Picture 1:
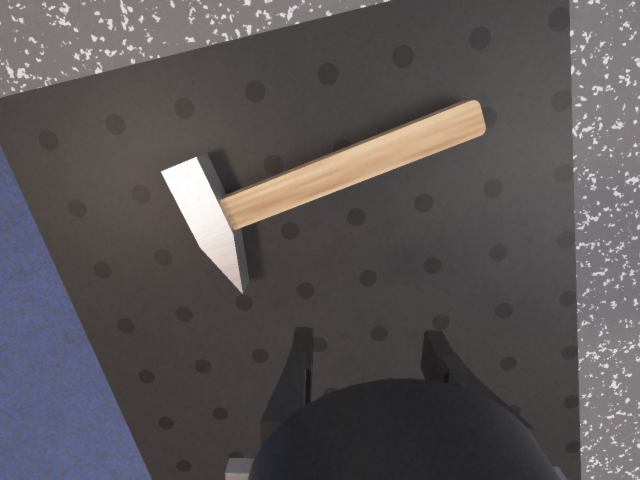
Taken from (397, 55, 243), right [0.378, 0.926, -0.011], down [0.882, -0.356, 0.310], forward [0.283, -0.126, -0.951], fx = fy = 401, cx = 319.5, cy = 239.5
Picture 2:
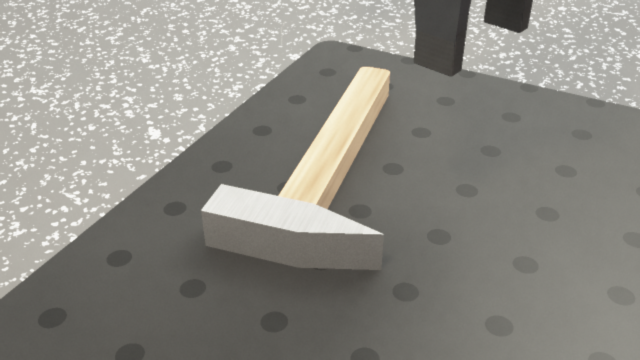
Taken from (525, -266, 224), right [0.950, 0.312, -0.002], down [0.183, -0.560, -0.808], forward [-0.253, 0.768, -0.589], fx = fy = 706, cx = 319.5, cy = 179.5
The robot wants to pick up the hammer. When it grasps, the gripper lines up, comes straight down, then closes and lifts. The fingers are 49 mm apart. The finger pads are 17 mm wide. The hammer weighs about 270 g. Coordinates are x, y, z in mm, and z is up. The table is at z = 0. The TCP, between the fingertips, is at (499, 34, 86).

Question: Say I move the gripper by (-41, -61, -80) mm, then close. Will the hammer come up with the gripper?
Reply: Yes.
